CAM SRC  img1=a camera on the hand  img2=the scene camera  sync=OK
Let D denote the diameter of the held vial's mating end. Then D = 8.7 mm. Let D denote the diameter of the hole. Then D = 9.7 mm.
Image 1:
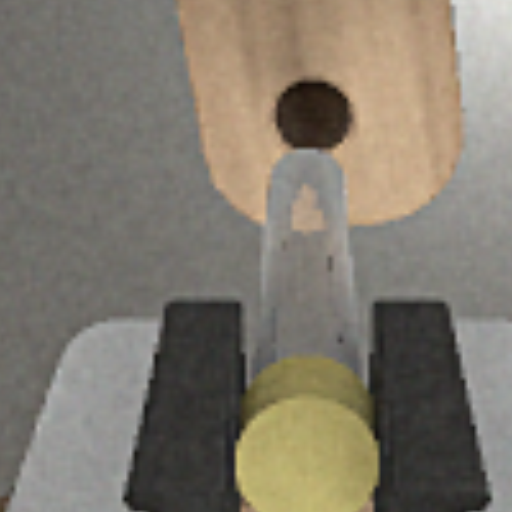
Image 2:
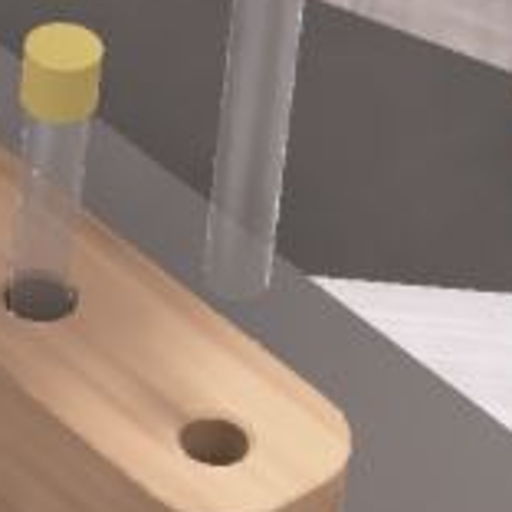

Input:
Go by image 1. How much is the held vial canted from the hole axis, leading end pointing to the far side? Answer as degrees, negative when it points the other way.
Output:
5
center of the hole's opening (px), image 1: (312, 118)
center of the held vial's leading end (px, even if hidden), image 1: (307, 184)
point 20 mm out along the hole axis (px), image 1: (305, 171)
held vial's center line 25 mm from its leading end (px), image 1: (307, 248)
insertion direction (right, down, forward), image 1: [0.04, -0.44, 0.90]
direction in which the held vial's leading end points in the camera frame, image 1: [0.00, -0.36, 0.93]
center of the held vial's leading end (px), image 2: (235, 282)
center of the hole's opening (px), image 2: (215, 437)
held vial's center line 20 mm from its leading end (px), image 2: (250, 157)
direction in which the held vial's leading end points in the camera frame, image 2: [-0.01, 0.84, 0.54]
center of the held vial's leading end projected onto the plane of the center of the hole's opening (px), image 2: (214, 432)
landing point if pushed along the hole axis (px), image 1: (316, 112)
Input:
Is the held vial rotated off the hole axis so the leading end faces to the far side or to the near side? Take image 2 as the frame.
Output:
near side
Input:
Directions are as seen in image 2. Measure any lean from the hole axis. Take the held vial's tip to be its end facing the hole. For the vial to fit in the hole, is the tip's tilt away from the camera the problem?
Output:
No
